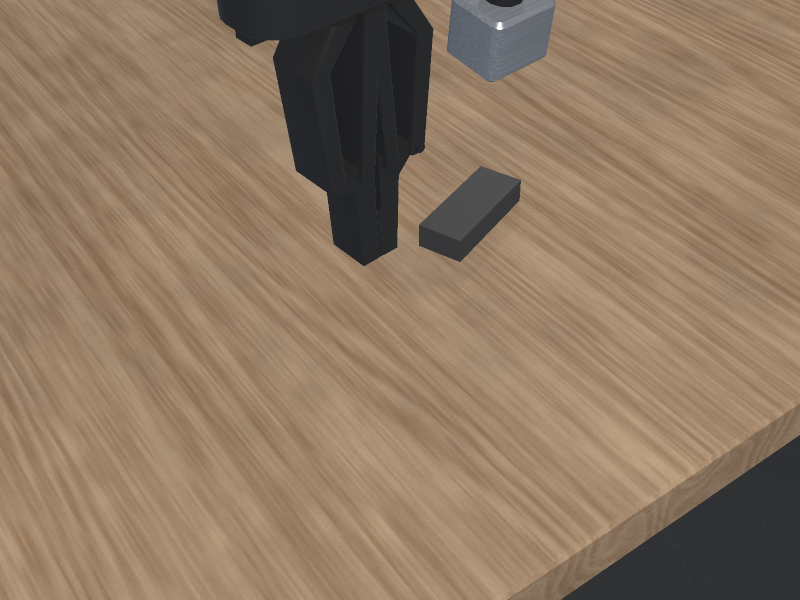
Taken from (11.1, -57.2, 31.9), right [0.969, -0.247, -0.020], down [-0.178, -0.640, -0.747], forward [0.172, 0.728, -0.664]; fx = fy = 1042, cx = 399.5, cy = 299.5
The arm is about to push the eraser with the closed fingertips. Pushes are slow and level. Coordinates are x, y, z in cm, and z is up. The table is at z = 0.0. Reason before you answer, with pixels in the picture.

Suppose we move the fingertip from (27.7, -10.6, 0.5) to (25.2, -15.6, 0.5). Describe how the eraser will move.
Center of mass: (470, 212)
Path: (493, 132) to (476, 190)
Looking along the push, its line passes 0.1 cm right of the center of mass.
That leaves almost no lever to turn it.
Answer: It slides along with almost no turn.
